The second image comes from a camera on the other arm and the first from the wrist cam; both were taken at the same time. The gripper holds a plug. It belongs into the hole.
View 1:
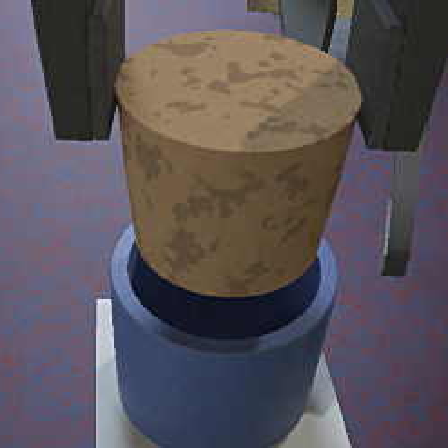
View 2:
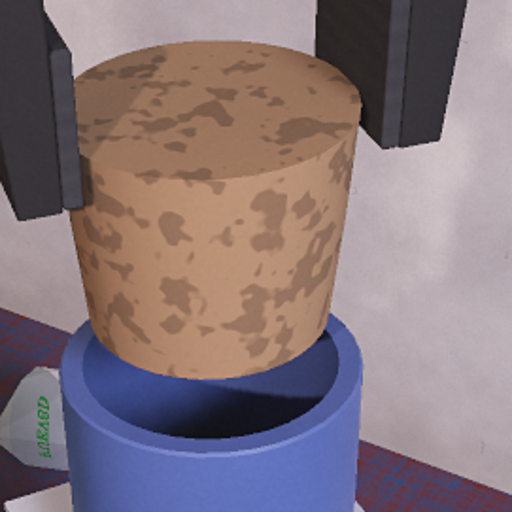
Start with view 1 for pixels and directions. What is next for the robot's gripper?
It's lined up and straight, so slide it straight in.
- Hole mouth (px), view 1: [224, 264]
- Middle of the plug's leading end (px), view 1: [227, 230]
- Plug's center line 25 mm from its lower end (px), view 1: [237, 100]
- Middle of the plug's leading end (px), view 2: [208, 306]
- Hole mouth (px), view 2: [209, 358]
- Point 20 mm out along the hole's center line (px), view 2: [206, 226]
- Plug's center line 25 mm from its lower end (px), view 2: [205, 129]
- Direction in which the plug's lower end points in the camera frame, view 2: [0.07, 0.78, 0.62]
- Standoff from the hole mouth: 8 mm
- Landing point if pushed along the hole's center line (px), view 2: [209, 358]
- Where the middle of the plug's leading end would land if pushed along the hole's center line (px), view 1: [224, 264]
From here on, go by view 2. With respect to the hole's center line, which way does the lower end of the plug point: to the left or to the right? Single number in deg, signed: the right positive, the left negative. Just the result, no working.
0
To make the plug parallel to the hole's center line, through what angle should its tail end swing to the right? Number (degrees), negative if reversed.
0
